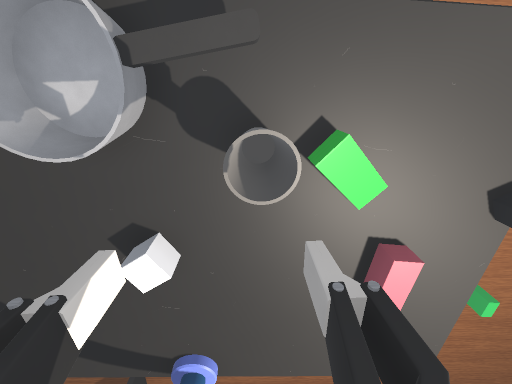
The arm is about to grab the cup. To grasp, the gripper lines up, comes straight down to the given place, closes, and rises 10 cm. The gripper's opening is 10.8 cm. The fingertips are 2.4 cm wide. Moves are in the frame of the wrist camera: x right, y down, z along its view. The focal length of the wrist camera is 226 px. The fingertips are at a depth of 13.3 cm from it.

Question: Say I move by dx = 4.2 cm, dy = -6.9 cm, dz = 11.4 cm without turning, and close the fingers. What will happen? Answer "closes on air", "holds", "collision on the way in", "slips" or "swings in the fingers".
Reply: holds
